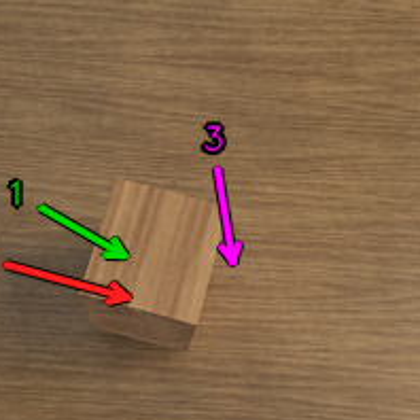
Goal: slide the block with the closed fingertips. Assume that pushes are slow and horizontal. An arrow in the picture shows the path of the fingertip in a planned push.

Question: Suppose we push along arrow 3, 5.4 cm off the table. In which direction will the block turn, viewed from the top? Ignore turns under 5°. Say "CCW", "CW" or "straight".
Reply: CW
